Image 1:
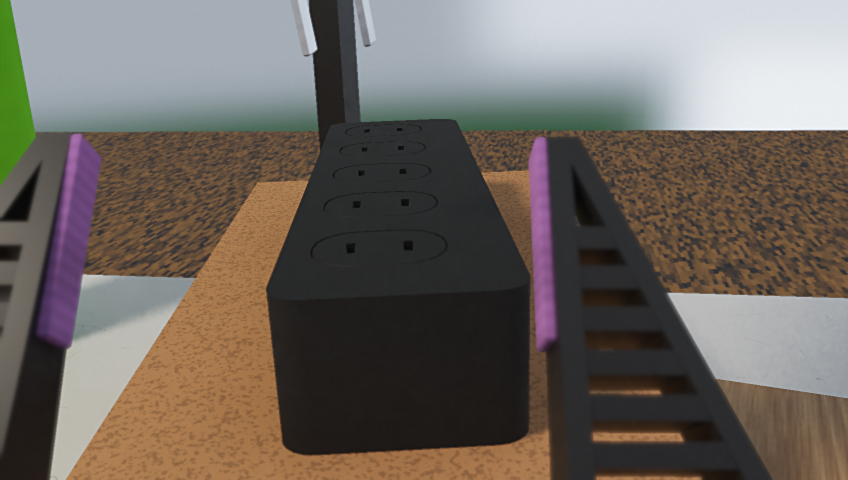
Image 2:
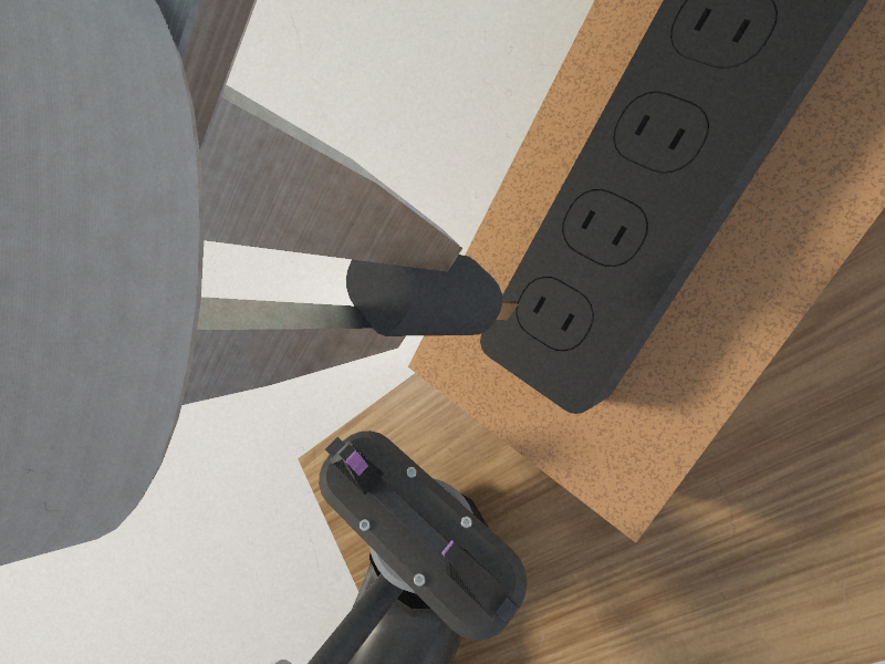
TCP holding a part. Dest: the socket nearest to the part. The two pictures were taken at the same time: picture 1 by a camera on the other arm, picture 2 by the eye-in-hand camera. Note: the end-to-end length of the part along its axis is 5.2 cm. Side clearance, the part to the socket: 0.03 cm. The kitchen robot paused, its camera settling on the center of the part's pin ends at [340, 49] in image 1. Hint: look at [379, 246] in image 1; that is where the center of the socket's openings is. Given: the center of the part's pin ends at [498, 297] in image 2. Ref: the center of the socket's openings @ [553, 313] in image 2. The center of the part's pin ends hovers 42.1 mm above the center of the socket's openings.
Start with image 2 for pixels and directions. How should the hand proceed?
Tilt the part's back end 8 degrees toward the viewer, pivoting on its tip. Twist it 9 degrees anticlockwise, as seen from its back end. Shift the part 5 mm toward the bottom of the picture and 4 mm toward the viewer. Then push it straight in.
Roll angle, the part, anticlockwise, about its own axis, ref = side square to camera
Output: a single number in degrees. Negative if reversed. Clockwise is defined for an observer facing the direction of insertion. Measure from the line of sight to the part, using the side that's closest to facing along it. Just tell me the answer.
-34
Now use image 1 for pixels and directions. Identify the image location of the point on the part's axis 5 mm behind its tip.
[334, 24]
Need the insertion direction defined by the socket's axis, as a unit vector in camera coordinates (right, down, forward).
[0.03, 0.95, 0.32]
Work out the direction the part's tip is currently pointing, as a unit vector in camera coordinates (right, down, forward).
[0.17, 0.91, 0.37]
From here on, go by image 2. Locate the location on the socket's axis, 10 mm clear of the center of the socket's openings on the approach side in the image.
[544, 313]
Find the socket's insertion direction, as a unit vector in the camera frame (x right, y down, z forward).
[0.50, -0.03, 0.87]
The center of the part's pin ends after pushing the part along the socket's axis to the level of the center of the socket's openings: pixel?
[543, 300]
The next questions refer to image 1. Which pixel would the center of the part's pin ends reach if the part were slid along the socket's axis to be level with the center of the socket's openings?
[353, 244]
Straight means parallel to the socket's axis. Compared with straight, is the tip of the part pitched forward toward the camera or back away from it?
The tip is pitched back away from the camera.
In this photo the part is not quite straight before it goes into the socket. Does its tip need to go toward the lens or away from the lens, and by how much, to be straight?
Toward the lens, 3°
